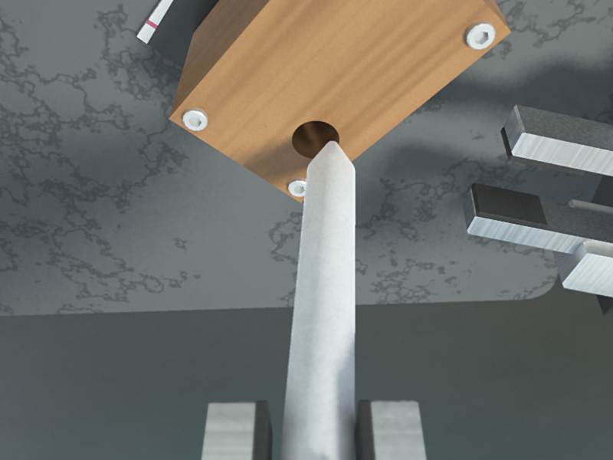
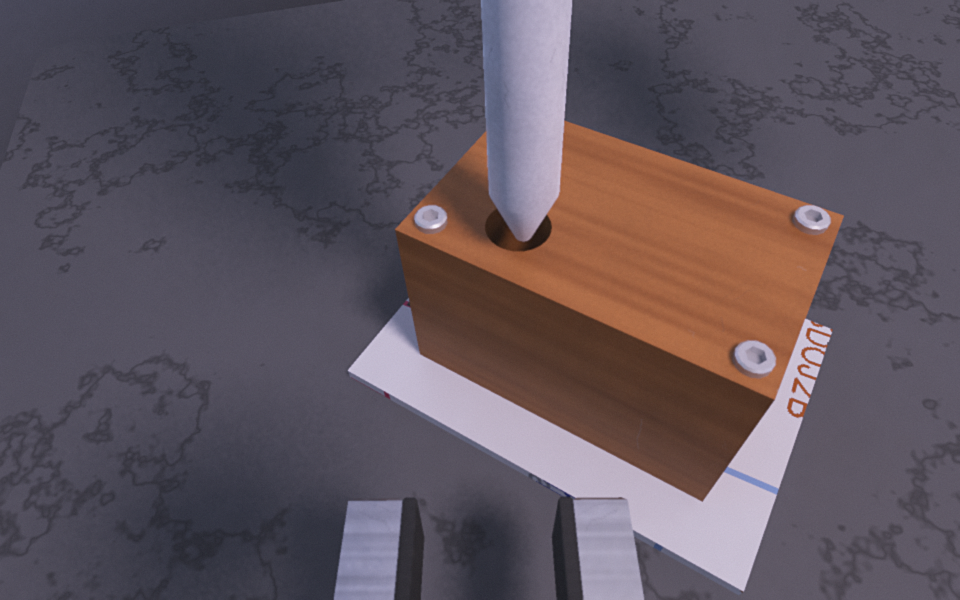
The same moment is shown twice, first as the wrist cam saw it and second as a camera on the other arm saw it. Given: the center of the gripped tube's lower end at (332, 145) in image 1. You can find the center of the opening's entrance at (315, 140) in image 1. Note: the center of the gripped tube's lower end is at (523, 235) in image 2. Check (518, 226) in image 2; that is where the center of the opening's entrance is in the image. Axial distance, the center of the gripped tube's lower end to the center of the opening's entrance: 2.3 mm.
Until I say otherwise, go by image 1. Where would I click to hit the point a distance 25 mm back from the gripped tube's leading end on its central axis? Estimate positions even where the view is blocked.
(329, 206)
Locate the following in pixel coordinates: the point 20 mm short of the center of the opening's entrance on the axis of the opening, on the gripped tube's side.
(316, 186)
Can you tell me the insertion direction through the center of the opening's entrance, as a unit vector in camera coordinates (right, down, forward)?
[0.00, -0.73, 0.68]
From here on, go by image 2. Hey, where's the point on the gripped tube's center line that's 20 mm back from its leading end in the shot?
(524, 153)
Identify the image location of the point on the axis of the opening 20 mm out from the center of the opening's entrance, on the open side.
(520, 150)
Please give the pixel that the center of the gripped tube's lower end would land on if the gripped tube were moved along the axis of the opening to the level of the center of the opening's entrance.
(523, 243)
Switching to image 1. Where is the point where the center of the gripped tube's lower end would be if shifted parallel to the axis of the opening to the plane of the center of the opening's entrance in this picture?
(332, 140)
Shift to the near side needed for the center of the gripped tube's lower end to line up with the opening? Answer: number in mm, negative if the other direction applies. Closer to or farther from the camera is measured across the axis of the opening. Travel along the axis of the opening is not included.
0.3
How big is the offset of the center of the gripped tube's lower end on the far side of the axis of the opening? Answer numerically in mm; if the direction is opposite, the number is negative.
0.3
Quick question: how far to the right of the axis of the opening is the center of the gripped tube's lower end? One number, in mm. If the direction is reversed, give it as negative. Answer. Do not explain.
4.8
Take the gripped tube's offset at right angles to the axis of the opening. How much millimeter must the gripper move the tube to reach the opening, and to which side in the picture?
4.8 mm to the left
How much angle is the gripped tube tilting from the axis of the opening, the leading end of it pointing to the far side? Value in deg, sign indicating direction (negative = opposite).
0.2
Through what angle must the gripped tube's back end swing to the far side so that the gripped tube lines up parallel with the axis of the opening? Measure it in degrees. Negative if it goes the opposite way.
0.2
